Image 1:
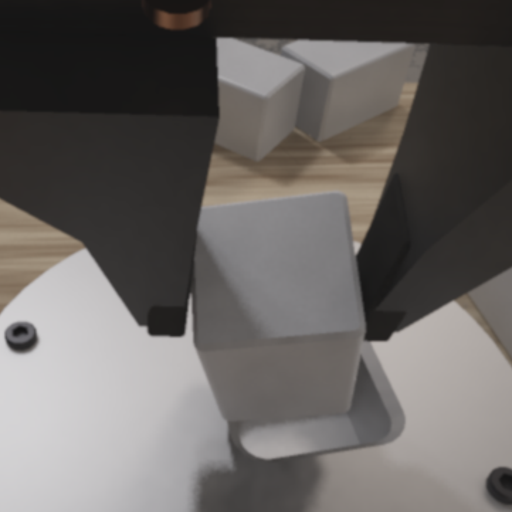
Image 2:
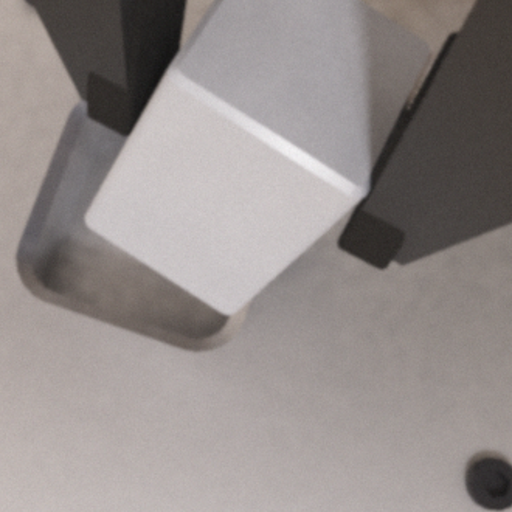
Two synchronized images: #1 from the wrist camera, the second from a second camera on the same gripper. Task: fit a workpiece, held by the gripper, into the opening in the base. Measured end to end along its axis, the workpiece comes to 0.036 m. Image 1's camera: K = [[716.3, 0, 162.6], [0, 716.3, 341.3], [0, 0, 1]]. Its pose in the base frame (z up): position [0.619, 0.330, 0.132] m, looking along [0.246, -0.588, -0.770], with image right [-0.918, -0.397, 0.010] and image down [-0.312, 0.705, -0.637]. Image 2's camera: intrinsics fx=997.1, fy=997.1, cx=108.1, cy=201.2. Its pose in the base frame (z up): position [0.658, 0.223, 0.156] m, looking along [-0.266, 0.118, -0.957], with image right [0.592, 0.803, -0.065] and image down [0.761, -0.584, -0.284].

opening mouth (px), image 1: (301, 380)
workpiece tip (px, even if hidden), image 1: (280, 358)
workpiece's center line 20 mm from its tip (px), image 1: (275, 313)
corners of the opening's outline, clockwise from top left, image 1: (211, 333), (347, 314), (402, 431), (248, 456)
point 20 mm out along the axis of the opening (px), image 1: (320, 310)
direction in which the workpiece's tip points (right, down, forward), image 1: [0.18, 0.37, 0.91]
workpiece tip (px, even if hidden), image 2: (193, 207)
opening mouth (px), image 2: (152, 215)
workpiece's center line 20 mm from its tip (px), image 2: (250, 134)
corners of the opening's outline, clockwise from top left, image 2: (91, 94), (283, 152), (220, 346), (20, 278)
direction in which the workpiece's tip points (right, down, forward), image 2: [-0.25, 0.42, 0.87]
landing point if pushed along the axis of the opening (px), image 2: (192, 224)
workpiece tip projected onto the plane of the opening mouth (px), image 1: (274, 386)
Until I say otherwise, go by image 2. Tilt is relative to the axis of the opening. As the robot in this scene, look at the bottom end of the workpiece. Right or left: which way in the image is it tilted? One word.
left
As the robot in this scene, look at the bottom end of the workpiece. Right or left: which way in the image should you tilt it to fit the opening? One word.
right
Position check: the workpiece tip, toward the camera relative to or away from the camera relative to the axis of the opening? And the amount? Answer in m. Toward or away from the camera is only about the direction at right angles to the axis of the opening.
toward, 0.001 m
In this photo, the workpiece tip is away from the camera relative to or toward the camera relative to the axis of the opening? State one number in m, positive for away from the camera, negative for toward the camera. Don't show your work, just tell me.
-0.001
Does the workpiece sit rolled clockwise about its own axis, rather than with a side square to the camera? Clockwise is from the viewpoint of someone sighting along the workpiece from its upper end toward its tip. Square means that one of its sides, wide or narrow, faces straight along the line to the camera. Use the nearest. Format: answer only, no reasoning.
no
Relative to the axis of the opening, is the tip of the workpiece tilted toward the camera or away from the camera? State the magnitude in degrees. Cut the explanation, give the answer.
toward, 10°
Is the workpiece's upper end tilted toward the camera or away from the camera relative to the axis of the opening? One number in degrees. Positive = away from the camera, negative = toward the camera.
10
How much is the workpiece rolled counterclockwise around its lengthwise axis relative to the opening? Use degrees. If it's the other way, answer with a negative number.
-11
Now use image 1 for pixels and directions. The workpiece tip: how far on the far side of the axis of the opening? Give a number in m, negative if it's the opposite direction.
-0.003
